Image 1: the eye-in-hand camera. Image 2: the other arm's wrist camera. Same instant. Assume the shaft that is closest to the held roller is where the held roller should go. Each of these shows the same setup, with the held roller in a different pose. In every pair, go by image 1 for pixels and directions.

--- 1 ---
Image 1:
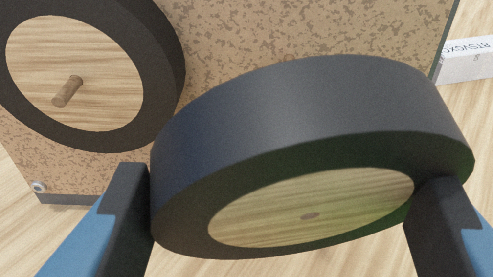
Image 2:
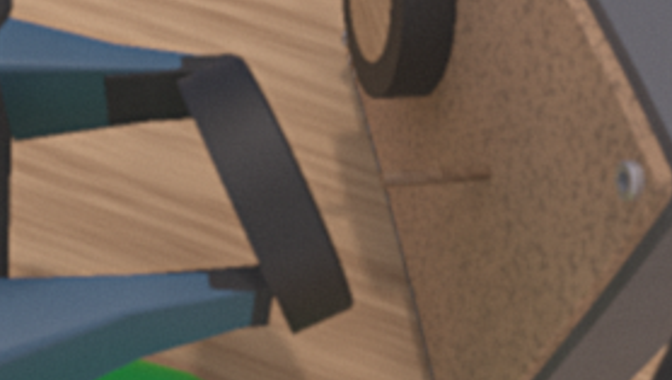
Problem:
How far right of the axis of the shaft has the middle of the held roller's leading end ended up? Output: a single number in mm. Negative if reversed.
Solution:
0.2
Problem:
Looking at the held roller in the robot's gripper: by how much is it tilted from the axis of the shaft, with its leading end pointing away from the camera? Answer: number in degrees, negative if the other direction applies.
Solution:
-18.6
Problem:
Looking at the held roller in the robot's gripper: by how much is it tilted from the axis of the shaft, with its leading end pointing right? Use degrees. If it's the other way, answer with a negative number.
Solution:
-10.9
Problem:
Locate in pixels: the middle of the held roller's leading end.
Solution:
(293, 152)
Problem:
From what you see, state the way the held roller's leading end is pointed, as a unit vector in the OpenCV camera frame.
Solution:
[-0.16, -0.84, 0.52]

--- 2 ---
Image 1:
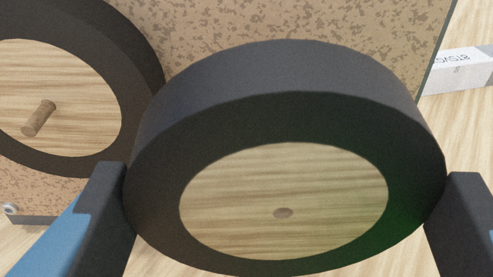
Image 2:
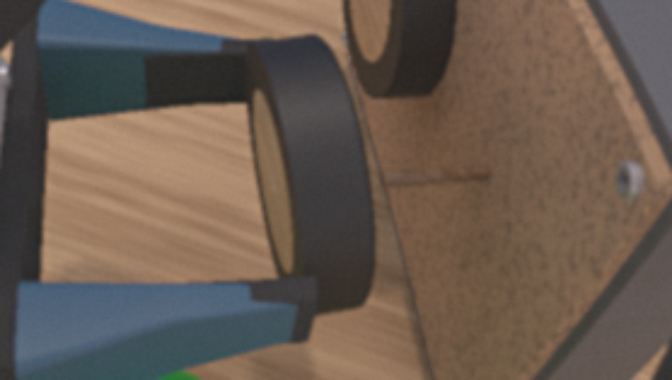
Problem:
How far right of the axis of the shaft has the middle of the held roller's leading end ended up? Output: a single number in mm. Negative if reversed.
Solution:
-0.4
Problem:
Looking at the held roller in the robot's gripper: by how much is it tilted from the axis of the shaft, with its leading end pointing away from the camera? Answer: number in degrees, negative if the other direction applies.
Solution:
-4.7
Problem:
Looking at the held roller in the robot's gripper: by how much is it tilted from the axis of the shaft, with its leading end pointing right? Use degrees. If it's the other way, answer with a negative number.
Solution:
-3.1
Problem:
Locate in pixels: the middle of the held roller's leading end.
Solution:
(276, 157)
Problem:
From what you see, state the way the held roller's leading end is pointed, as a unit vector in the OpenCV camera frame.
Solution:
[-0.03, -0.71, 0.70]

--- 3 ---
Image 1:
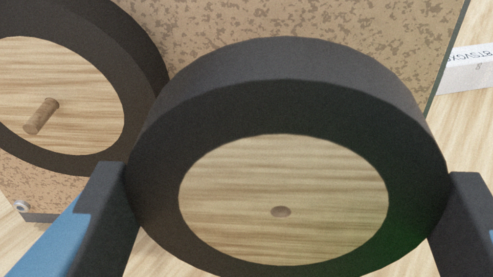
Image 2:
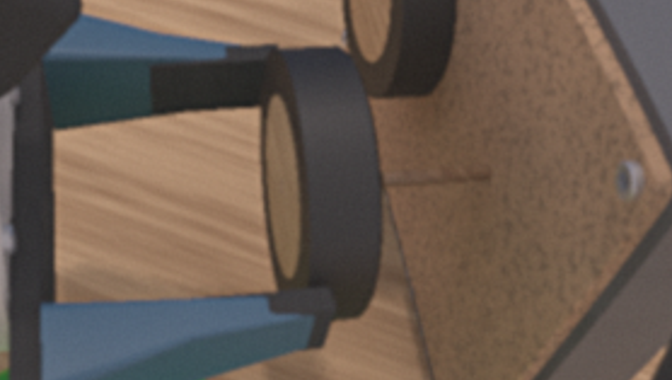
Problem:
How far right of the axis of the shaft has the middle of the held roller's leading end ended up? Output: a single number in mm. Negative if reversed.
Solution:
0.0
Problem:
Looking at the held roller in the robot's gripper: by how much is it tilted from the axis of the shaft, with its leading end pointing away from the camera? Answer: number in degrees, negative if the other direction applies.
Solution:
0.0
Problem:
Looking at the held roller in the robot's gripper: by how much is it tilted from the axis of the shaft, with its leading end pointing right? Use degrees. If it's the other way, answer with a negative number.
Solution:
0.0
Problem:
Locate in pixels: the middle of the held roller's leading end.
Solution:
(280, 160)
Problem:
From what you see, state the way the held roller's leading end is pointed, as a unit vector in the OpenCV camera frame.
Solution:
[0.07, -0.65, 0.75]

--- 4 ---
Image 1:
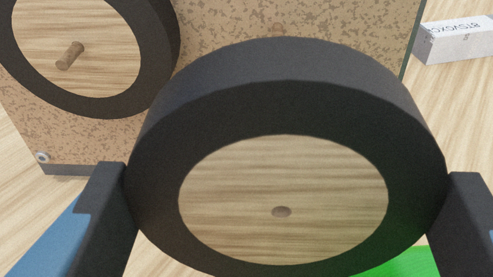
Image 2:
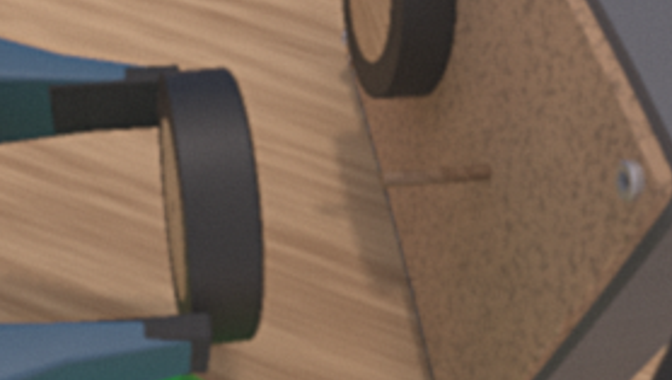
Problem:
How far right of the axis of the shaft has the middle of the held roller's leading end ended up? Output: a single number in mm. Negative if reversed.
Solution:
0.7
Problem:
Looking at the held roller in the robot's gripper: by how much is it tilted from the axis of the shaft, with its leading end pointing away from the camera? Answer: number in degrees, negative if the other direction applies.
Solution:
1.0
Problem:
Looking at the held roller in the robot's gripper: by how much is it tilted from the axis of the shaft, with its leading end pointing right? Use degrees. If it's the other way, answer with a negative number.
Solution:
-2.0
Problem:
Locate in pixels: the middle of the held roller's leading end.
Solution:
(279, 159)
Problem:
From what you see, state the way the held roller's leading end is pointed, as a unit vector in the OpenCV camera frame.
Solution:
[0.03, -0.66, 0.75]

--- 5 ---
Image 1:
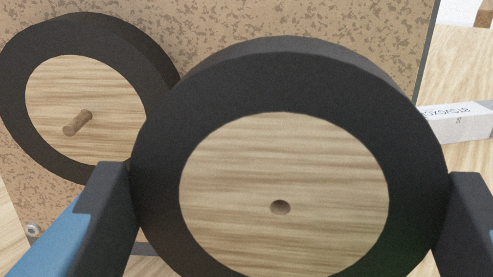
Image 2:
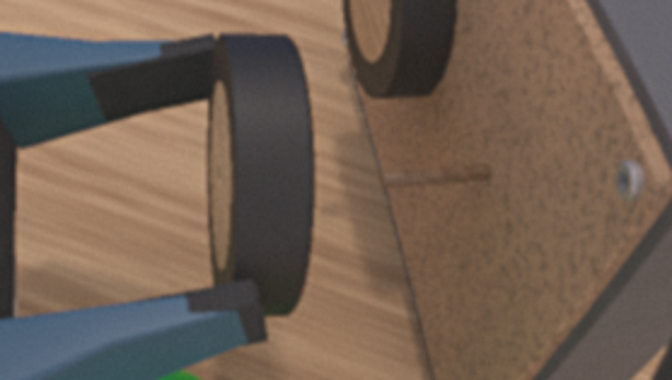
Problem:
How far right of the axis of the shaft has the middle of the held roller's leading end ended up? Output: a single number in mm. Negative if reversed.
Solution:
0.1
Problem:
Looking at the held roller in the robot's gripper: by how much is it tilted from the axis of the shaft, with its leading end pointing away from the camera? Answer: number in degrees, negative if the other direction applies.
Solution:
2.7
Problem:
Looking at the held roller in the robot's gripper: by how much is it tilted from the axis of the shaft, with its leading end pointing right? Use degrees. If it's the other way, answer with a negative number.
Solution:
2.5
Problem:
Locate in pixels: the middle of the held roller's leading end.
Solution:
(282, 169)
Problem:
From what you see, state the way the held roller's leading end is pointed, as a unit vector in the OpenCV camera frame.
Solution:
[0.12, -0.44, 0.89]

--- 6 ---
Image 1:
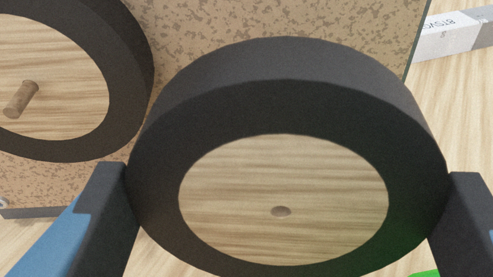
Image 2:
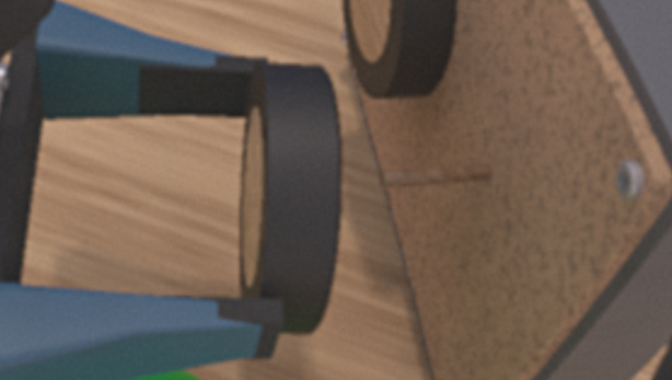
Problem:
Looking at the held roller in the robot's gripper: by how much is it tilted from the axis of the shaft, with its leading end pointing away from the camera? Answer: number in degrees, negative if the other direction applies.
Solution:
3.2
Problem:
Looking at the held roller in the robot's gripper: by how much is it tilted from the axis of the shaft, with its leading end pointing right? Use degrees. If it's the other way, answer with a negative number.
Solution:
5.8
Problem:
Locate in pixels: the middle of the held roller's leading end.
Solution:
(280, 160)
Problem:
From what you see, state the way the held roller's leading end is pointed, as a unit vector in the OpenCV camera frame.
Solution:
[0.07, -0.65, 0.75]
